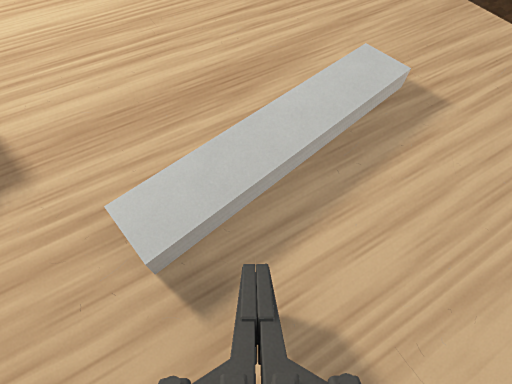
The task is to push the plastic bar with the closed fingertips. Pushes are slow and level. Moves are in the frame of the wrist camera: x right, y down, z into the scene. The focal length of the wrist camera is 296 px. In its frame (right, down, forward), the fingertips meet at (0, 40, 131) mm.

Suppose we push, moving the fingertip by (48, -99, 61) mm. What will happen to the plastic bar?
It slides, and turns counterclockwise by about 10° (seen from above).

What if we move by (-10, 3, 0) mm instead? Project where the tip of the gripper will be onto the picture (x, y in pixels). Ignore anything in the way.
(234, 289)
